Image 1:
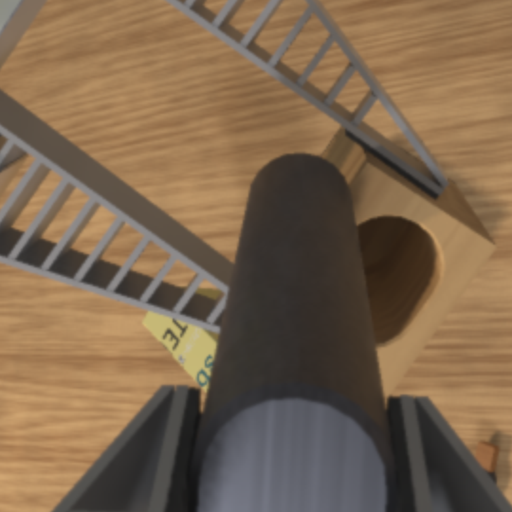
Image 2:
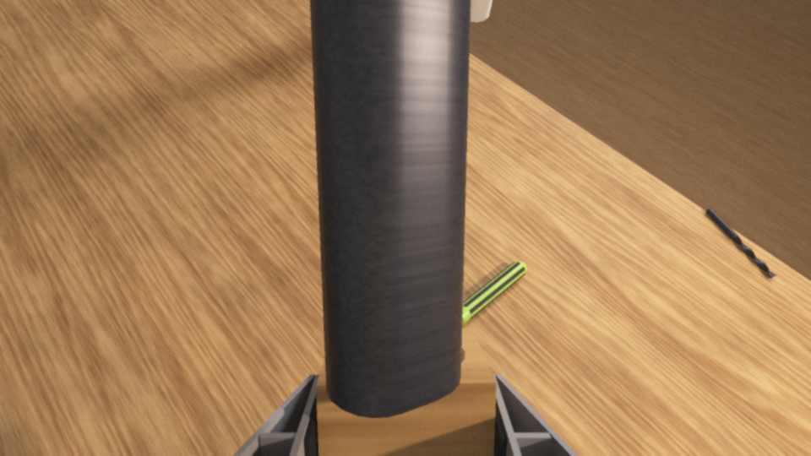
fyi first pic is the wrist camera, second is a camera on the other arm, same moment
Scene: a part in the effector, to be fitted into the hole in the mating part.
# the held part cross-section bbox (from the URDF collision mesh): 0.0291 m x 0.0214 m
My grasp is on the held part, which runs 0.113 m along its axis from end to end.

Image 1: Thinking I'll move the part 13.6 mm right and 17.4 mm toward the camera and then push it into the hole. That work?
No. That move goes the wrong way. Turn the part 30° clockwise, as seen from its rear end. Move the part 13.6 mm right and 17.4 mm away from the camera. Then guide it straight in.
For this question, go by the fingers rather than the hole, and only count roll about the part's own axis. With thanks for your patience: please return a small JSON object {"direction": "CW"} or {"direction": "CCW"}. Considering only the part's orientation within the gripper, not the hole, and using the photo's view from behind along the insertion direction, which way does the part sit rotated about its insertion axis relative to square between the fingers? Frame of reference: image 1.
{"direction": "CW"}
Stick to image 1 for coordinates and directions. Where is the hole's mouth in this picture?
(378,281)
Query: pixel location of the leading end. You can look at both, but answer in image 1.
(298,220)
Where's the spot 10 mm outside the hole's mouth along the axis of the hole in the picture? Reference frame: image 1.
(383,299)
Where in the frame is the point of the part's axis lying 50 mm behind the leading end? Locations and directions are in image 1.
(296,306)
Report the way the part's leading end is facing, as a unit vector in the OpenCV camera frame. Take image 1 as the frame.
[0.06, -0.12, 0.99]
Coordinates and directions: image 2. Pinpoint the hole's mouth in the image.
(404,352)
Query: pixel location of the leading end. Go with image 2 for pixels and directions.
(395,384)
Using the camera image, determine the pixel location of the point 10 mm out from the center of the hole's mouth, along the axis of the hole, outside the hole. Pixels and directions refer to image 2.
(404,315)
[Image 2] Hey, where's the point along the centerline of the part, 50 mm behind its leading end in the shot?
(393,143)
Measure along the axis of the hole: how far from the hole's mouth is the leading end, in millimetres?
3.0 mm
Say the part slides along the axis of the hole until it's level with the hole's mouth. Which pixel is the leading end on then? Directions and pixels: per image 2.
(395,397)
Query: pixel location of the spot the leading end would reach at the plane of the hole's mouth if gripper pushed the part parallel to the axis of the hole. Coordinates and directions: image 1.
(298,216)
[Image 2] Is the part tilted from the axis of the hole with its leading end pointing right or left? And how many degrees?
0°
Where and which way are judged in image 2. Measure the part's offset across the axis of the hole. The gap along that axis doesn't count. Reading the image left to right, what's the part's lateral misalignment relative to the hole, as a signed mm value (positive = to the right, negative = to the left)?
-2.3 mm
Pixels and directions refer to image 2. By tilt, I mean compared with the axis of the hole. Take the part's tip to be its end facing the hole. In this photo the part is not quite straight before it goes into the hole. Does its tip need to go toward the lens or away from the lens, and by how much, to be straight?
Toward the lens, 3°
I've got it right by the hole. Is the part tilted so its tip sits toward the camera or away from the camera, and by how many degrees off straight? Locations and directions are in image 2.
Tip away from the camera, 3°
